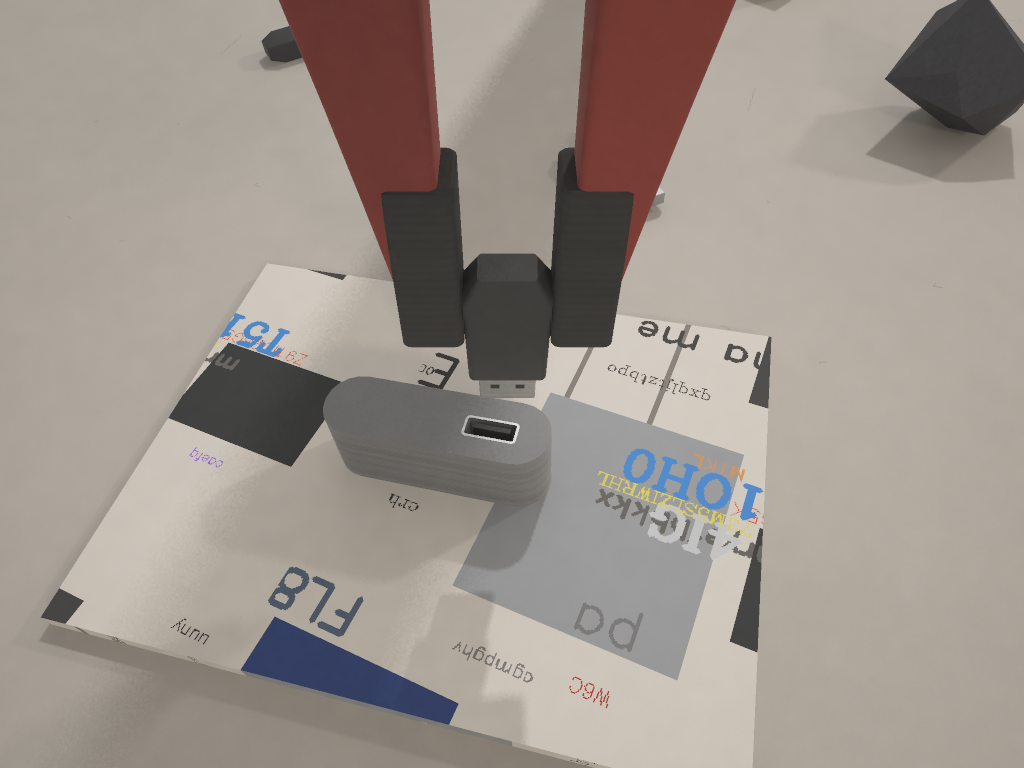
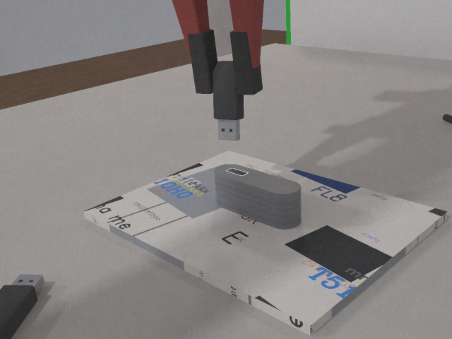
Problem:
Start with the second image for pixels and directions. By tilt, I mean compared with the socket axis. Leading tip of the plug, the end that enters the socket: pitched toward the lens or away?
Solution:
Toward the lens

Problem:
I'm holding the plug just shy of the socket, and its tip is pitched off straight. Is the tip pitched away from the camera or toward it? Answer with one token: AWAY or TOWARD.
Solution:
TOWARD

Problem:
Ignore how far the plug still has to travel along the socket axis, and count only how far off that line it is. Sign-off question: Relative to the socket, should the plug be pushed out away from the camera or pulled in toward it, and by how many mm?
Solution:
In toward the camera, 4.3 mm

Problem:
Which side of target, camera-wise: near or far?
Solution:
Far.

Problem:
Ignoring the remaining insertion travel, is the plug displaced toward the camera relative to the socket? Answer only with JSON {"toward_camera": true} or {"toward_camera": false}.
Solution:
{"toward_camera": false}

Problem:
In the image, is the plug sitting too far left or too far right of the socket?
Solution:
Left

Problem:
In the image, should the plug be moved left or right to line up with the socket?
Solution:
Right

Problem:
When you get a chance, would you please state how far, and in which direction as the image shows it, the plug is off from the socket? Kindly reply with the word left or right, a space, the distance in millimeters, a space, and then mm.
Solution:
left 3.4 mm

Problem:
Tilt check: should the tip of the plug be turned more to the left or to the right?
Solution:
right

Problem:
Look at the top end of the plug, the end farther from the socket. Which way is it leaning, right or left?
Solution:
Right

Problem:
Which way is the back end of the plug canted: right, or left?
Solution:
It's canted right.
